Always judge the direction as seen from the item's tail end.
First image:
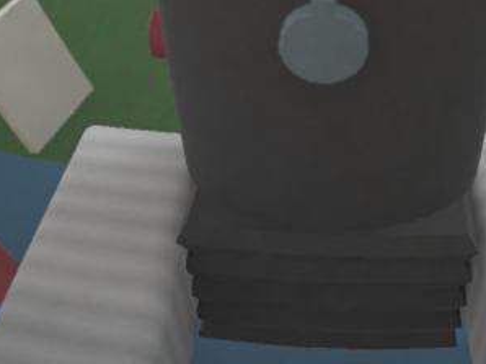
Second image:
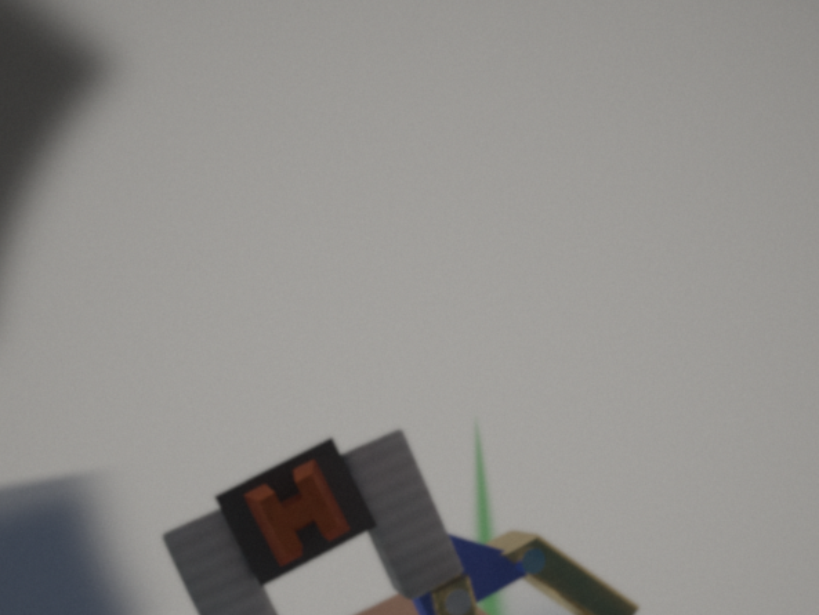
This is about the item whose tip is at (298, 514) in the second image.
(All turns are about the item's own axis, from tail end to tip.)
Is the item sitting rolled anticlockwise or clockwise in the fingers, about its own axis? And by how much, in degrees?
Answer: clockwise, 3°
